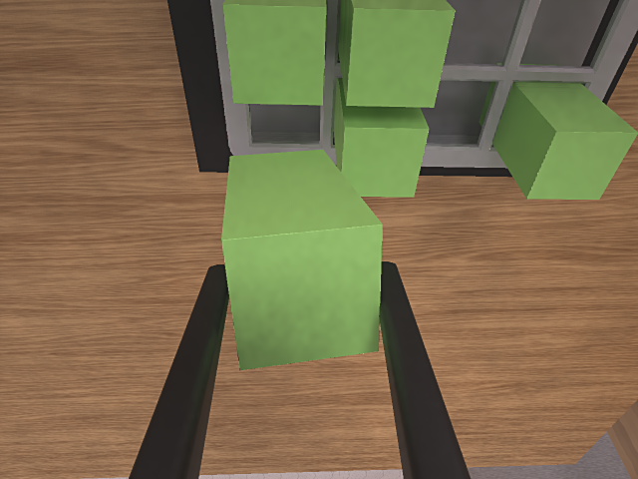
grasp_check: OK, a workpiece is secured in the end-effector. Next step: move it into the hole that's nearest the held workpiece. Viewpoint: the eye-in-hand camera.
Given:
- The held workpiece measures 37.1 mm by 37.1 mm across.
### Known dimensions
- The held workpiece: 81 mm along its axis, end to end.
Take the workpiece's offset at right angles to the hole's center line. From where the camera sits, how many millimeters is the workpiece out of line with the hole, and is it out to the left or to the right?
1 mm, to the right
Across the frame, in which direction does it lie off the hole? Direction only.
right
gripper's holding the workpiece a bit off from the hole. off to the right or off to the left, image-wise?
to the right
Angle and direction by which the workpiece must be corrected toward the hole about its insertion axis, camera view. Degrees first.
2° clockwise
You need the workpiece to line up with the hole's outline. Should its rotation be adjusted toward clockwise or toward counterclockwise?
It should be adjusted toward clockwise.
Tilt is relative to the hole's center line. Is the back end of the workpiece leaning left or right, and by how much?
Right, 6°
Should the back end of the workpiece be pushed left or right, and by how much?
Left, 6°
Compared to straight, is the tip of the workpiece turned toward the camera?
No
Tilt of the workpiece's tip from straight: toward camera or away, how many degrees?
Away, 19°
